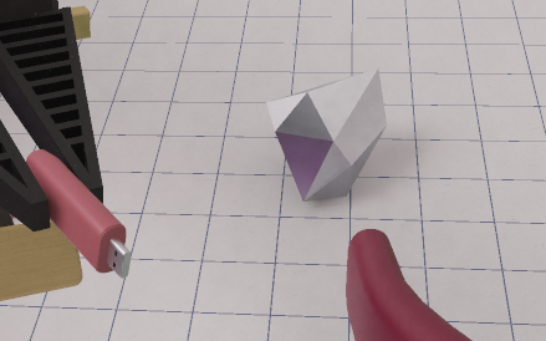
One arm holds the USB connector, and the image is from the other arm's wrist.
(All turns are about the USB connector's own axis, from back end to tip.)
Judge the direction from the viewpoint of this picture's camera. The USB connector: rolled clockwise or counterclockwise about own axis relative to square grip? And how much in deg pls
9 deg clockwise
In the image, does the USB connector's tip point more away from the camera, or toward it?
Toward
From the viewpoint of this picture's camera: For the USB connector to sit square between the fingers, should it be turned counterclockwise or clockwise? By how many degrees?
9 deg counterclockwise
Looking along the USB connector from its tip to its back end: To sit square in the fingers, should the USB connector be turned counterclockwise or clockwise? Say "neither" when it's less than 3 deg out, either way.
Counterclockwise
